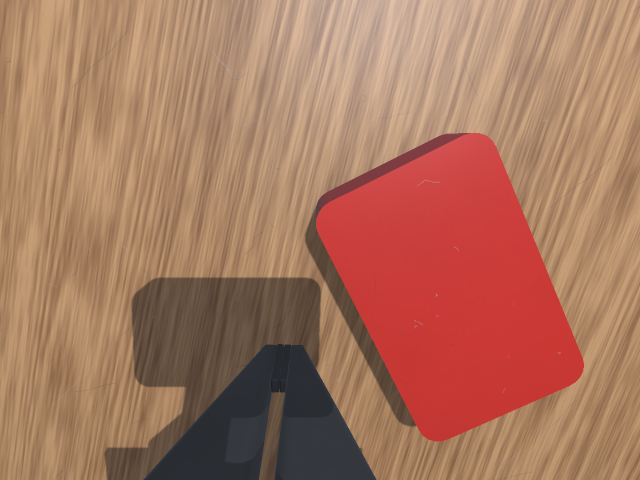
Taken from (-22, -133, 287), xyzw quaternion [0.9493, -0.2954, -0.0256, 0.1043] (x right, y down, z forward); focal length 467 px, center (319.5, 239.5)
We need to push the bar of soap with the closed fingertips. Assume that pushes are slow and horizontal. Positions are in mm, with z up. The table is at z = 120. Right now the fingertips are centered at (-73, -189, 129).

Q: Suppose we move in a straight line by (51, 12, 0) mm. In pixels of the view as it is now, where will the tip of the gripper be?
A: (382, 245)

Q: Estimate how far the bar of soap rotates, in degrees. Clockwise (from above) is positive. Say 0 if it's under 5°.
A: 26

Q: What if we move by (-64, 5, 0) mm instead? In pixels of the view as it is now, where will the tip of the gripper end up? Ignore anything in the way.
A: (137, 428)

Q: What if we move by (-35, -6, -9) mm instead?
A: (222, 397)
